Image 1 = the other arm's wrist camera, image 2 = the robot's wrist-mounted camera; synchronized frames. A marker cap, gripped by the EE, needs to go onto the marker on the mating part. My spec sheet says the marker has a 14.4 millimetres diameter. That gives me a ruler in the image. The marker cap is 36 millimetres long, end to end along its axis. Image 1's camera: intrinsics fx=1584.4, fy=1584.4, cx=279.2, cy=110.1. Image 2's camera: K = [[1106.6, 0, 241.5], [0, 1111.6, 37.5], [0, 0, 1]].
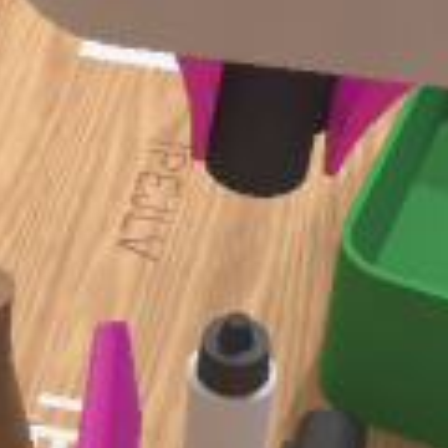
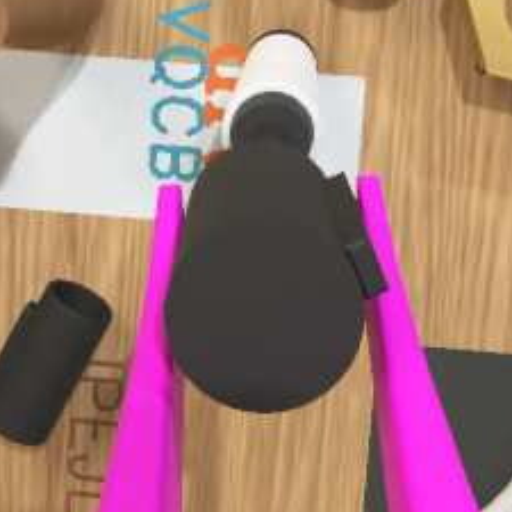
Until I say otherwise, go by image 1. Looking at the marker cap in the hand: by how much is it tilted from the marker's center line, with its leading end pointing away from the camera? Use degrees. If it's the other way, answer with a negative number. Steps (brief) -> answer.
If it were straight, the marker cap would be seen about 51° from end-on
It's seen about 51° from end-on
Its back end leans 51 - 51 = 0°
Answer: 0
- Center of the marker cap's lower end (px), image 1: [256, 164]
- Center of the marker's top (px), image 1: [238, 318]
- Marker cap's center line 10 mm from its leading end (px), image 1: [263, 118]
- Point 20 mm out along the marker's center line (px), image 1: [247, 239]
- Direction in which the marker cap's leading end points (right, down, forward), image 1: [-0.14, 0.79, 0.60]
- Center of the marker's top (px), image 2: [269, 149]
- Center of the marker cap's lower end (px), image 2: [261, 213]
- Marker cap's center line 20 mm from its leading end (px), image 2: [263, 262]
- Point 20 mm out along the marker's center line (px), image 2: [265, 179]
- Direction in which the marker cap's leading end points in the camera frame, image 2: [0.01, -0.10, 0.99]
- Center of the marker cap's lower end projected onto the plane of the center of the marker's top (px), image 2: [270, 149]
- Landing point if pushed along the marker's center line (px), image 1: [238, 319]
